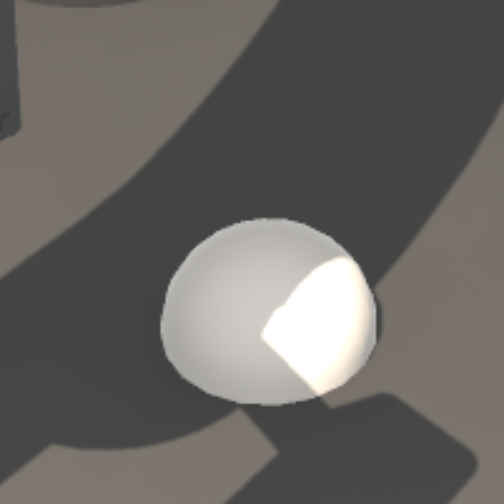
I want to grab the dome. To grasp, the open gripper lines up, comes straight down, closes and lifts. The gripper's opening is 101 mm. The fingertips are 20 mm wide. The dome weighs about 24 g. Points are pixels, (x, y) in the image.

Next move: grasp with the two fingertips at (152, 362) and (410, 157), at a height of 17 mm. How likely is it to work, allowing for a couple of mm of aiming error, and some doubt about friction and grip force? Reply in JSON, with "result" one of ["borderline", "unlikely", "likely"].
{"result": "unlikely"}
